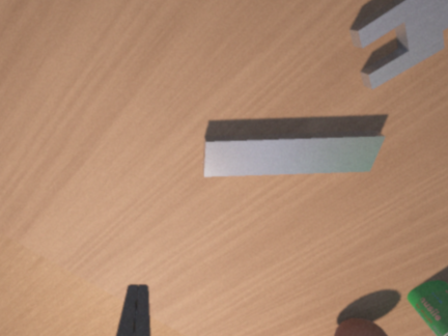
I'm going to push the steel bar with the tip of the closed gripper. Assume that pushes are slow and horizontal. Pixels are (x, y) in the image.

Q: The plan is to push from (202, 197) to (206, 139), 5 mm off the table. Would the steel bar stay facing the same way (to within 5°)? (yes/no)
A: no
